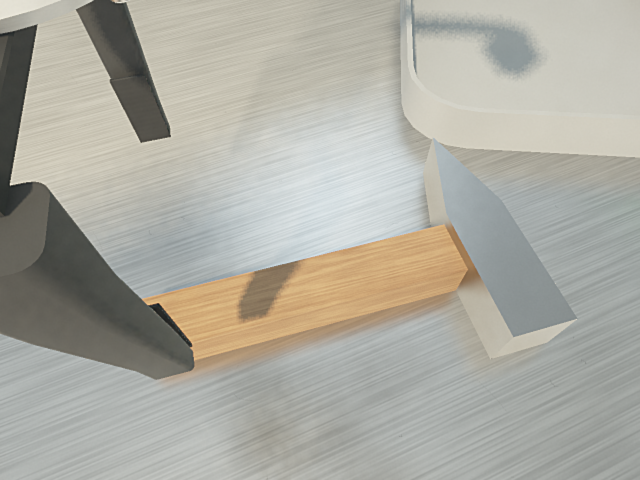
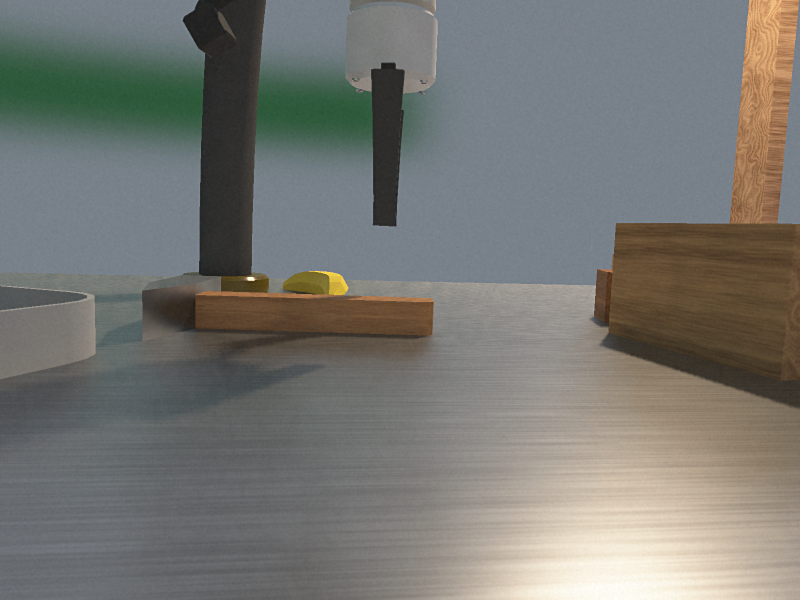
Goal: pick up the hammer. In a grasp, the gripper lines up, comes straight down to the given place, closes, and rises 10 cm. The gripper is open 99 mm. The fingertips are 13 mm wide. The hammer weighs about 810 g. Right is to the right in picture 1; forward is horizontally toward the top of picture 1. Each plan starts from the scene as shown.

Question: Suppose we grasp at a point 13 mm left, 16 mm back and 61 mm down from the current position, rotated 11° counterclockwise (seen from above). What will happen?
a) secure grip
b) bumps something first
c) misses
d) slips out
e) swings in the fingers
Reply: e

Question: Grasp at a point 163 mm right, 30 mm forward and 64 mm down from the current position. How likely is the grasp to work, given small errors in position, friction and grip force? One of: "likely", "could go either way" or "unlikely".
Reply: unlikely

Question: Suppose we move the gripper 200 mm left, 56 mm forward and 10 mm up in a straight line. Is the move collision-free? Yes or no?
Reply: Yes
